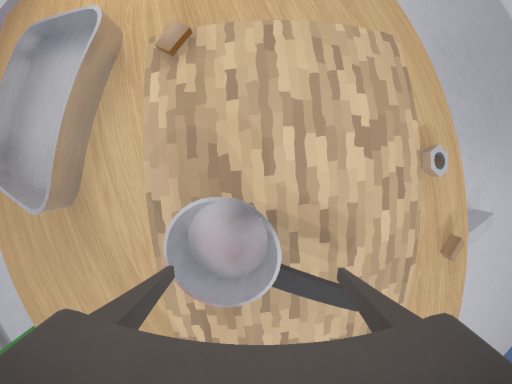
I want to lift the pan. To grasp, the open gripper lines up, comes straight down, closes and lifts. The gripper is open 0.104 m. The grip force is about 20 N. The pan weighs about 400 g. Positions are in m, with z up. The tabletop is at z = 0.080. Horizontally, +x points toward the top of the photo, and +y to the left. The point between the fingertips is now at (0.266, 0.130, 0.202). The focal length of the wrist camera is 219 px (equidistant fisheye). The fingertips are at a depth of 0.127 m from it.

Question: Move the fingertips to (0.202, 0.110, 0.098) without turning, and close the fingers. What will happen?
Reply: A finger hits the pan on the way in.

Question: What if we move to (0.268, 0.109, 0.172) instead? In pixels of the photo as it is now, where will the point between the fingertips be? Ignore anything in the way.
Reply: (284, 255)

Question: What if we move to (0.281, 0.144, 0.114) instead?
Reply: (241, 220)

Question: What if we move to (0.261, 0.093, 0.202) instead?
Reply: (314, 281)

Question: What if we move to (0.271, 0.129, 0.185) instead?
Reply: (256, 258)

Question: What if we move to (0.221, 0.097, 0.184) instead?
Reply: (298, 314)

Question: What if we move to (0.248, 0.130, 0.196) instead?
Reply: (255, 295)

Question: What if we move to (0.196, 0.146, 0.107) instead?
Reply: (241, 292)

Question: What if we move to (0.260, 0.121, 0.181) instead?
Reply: (268, 270)
